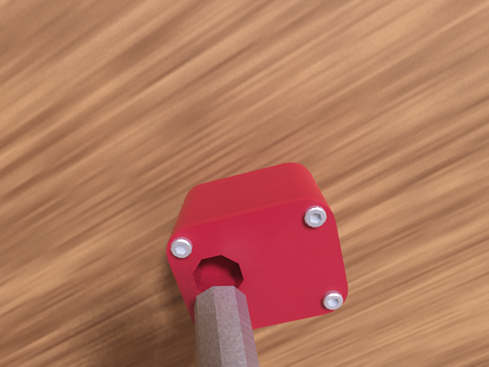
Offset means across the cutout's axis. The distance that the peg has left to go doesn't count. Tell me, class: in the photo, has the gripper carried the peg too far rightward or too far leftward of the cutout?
It has carried it too far rightward.

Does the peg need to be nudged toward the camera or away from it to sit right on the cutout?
Toward it

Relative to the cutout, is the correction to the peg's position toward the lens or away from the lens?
Toward the lens

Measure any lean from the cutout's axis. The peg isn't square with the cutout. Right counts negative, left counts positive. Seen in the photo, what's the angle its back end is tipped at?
-10.6°

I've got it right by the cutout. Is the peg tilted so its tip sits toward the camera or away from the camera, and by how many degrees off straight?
Tip toward the camera, 14.3°
